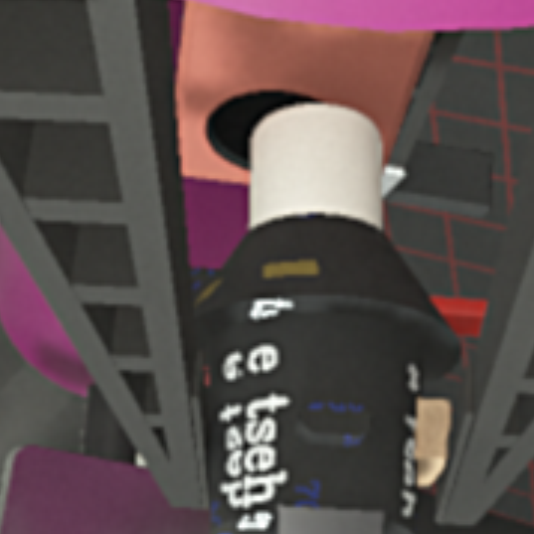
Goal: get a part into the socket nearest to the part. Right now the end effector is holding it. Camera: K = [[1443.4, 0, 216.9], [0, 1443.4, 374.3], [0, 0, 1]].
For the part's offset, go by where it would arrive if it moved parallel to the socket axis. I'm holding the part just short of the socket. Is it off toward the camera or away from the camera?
It's off toward the camera.

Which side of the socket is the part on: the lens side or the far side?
the lens side

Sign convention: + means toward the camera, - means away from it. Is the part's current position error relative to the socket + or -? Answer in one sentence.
The error is +.

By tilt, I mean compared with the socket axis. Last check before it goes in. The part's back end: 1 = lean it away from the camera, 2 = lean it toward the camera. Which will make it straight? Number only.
2

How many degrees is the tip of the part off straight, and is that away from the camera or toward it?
6°, toward the camera

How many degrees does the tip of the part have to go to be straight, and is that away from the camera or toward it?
6°, away from the camera

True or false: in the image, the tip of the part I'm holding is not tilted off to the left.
False

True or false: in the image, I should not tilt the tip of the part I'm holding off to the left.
True

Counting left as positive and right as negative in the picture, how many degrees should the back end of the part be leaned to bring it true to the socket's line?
3°

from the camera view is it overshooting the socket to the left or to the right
to the right
